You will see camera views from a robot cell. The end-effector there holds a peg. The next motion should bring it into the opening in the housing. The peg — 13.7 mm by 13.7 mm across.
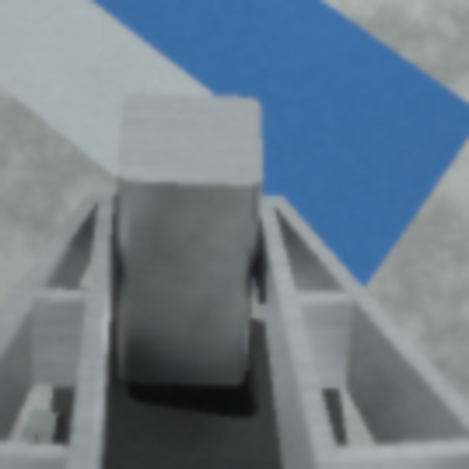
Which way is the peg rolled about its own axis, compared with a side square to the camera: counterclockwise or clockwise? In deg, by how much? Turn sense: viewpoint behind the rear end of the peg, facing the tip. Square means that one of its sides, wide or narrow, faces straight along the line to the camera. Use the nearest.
Counterclockwise, 1°
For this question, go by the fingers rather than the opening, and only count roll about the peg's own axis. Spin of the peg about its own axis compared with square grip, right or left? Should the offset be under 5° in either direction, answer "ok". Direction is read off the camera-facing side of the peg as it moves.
ok
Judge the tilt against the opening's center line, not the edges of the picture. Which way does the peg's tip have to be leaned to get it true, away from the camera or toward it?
Toward
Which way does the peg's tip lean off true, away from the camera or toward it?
Away
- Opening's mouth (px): [190, 362]
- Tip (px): [182, 338]
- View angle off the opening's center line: 44°
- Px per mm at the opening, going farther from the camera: 6.1
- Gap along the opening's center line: 3 mm
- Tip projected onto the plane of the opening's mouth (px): [174, 356]
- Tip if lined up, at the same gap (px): [198, 343]
